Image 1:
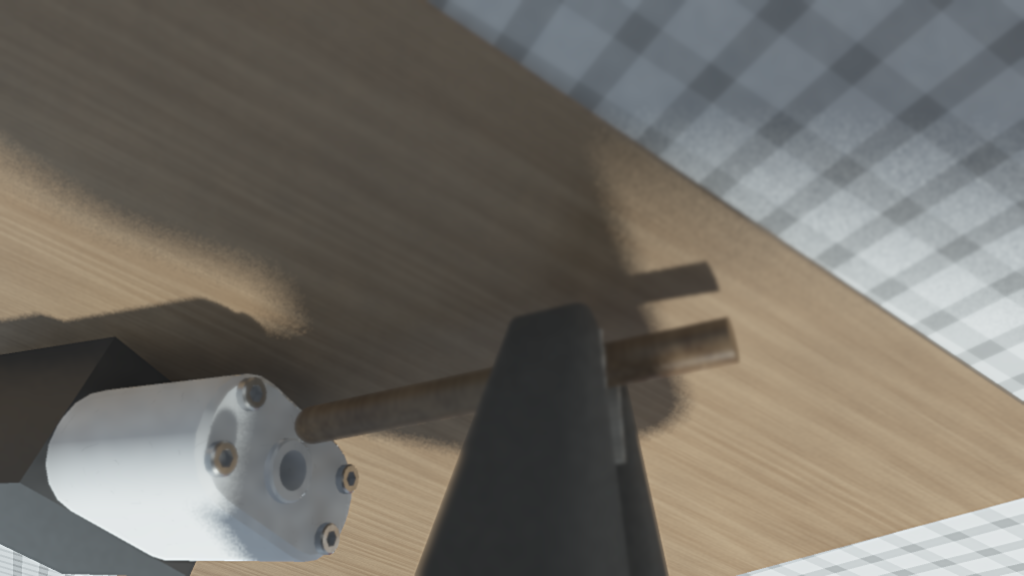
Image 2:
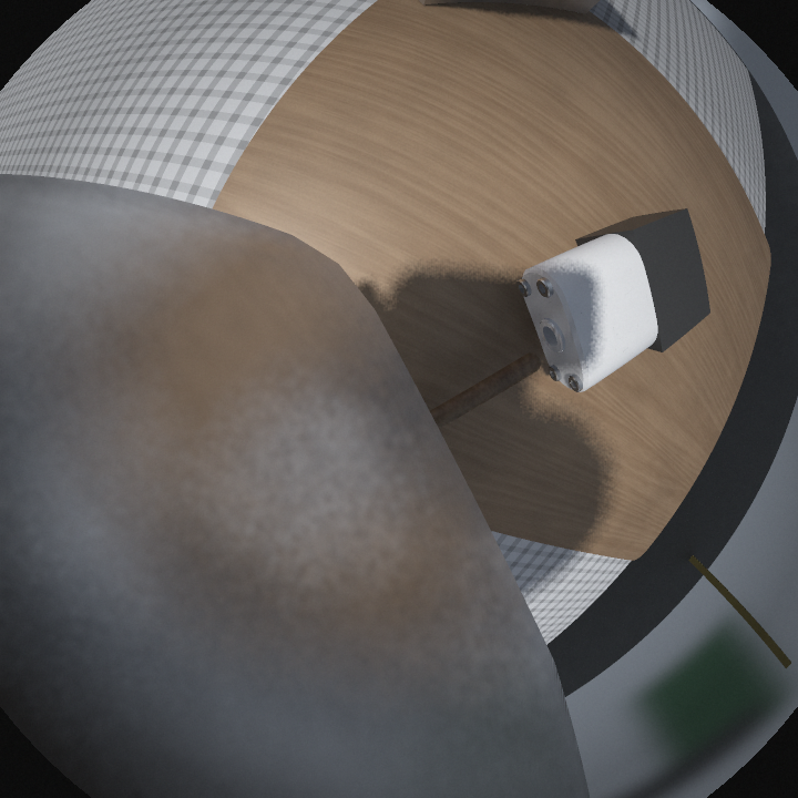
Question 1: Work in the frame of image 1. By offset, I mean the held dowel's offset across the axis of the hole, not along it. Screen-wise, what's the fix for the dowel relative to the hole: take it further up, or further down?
Take it further down on the screen.

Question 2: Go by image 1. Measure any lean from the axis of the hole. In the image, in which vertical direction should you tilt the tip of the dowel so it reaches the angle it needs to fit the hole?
Up

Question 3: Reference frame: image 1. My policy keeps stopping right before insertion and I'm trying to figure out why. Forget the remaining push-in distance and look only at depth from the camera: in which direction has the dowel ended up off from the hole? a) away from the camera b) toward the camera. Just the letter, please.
b
